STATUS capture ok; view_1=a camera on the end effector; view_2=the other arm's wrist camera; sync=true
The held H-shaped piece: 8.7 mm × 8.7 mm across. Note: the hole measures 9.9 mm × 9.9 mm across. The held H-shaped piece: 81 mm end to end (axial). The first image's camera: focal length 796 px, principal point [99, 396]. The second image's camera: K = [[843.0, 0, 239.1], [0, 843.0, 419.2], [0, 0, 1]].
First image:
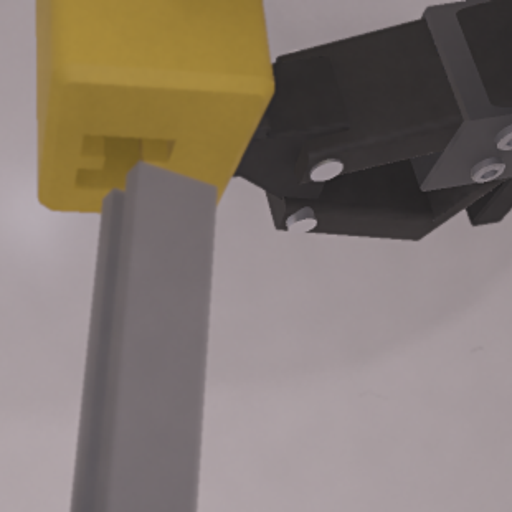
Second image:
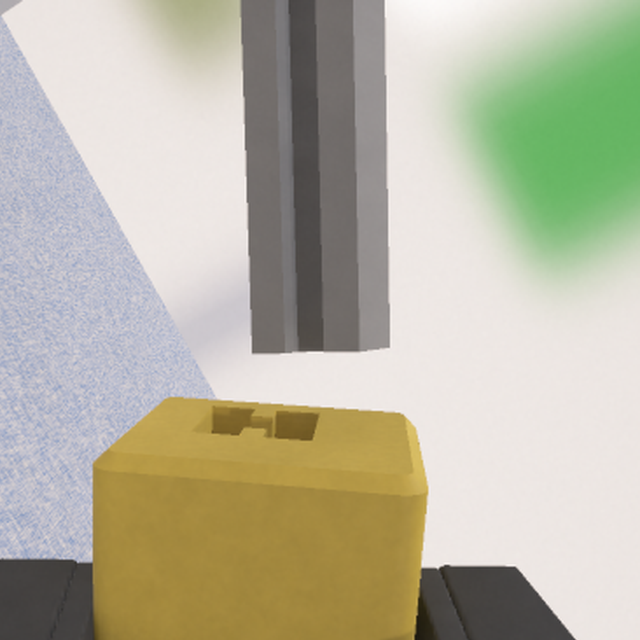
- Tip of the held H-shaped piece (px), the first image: [158, 193]
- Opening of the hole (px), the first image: [122, 165]
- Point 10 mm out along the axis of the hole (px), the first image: [126, 244]
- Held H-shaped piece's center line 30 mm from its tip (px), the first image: [133, 482]
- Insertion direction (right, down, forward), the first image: [-0.03, -0.94, 0.33]
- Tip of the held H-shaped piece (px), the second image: [323, 350]
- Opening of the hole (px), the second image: [258, 422]
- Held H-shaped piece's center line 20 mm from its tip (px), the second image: [317, 94]
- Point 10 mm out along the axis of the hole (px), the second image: [263, 306]
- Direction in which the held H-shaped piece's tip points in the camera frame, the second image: [0.03, 0.99, 0.11]
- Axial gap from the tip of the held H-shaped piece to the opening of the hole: 7 mm
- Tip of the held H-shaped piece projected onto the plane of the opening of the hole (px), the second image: [318, 434]
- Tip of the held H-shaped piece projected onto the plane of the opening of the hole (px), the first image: [154, 136]
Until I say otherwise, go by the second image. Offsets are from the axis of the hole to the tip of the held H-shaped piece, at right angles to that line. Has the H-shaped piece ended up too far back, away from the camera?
No
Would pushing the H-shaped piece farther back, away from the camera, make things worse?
No
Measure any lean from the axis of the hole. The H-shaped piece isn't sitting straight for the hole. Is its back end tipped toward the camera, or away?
Away
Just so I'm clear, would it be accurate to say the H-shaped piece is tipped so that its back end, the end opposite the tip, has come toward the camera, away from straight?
No
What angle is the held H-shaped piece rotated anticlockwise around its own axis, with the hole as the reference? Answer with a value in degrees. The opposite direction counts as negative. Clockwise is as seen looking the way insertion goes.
-16
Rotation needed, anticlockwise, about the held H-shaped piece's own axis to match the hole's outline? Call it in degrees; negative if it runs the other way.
16
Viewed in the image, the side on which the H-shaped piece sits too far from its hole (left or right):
Right
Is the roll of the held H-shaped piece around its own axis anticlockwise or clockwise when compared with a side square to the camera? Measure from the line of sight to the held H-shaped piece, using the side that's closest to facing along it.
Clockwise
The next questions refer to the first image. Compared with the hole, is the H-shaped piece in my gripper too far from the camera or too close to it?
It's too close to the camera.
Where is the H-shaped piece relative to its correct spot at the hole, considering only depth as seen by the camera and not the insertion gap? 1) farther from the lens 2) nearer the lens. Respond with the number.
2
